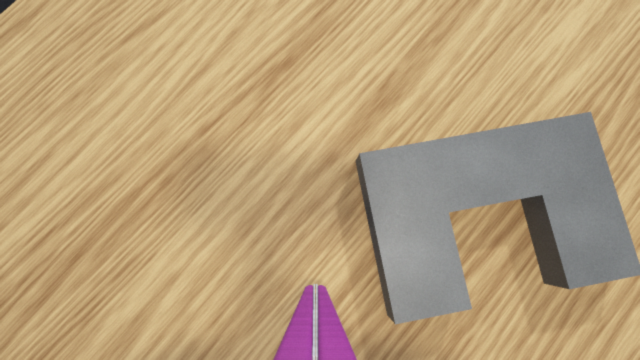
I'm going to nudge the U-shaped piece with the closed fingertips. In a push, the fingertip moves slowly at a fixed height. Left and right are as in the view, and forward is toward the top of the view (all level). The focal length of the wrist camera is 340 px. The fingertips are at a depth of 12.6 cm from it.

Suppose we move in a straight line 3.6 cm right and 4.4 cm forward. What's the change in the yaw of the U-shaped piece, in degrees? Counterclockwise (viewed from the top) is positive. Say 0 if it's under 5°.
-17
